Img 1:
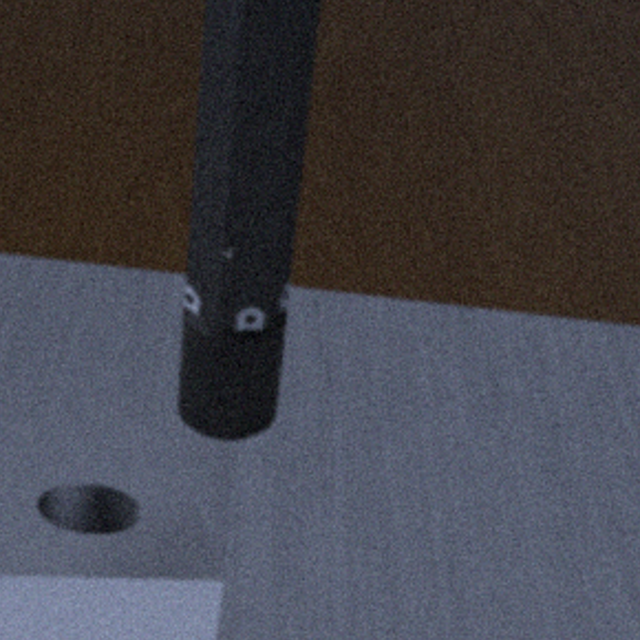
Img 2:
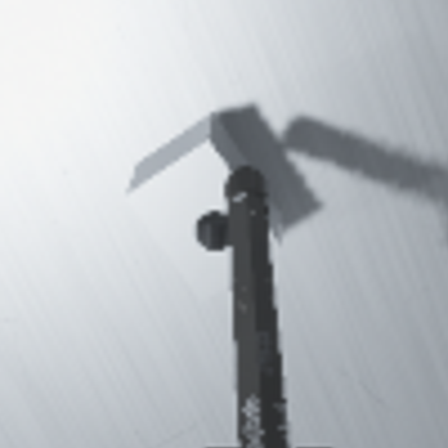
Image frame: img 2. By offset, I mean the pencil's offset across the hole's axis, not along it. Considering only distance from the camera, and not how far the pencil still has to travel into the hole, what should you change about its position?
Move it farther from the camera
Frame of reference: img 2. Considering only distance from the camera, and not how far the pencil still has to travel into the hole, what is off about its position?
It is too close to the camera
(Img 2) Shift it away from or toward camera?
Away
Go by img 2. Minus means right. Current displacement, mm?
-7.0 mm
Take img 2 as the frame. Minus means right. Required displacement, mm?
7.0 mm
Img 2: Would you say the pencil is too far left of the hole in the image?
No
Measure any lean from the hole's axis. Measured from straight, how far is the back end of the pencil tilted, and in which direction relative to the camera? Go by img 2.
11.6°, away from the camera
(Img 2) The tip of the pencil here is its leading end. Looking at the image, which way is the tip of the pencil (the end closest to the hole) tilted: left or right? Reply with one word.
left
